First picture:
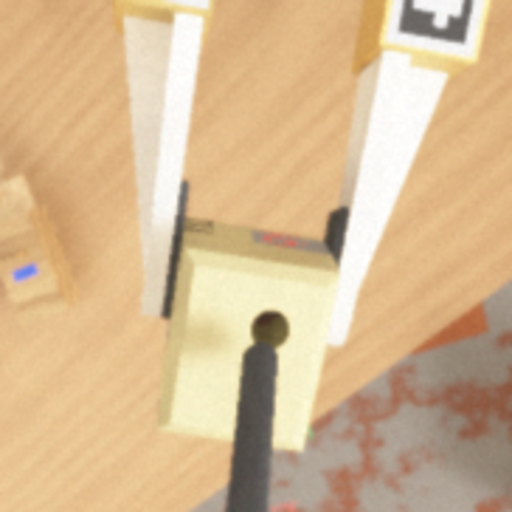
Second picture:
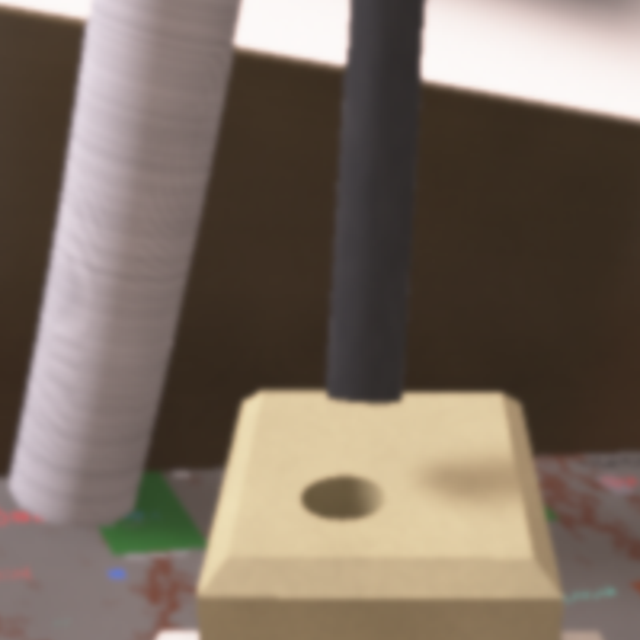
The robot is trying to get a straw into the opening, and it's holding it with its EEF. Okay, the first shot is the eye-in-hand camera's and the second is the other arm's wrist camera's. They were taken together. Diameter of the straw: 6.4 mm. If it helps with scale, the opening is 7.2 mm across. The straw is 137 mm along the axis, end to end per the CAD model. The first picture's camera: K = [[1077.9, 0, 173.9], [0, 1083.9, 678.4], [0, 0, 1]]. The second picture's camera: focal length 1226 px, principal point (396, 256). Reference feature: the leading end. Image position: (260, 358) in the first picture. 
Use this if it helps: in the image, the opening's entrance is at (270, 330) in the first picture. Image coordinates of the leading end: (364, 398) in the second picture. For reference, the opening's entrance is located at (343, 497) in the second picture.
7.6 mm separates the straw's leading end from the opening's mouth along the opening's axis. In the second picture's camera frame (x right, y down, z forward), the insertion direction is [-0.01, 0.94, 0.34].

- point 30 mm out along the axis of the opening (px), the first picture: (284, 383)
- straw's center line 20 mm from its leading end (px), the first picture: (253, 432)
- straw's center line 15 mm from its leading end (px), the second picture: (374, 220)
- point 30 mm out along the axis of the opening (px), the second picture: (341, 149)
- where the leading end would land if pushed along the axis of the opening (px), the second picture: (364, 478)
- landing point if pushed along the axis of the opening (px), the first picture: (257, 346)
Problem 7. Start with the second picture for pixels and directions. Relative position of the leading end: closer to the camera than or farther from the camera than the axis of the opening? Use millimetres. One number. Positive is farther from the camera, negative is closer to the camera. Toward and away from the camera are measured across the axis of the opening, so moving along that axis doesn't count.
+3.1
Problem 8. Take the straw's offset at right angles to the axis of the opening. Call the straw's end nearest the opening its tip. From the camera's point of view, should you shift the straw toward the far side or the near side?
The near side
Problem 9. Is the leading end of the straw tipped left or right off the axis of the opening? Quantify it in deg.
4 degrees left
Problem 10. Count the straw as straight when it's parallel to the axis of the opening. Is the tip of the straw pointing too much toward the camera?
Yes
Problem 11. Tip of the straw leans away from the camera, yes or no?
No
